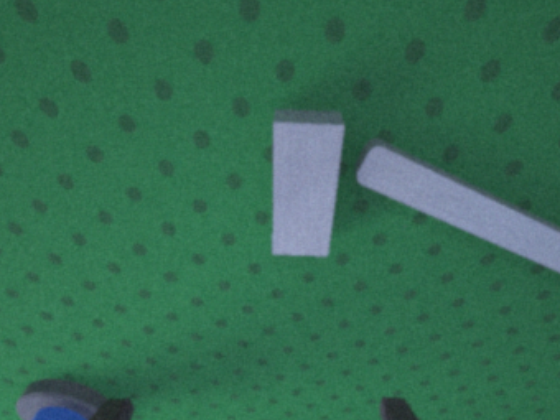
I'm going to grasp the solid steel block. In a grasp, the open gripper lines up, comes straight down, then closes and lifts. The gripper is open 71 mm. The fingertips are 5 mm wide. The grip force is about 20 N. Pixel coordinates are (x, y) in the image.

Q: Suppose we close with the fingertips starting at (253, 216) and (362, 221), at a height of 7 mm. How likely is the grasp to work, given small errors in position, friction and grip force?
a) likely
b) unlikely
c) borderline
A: a
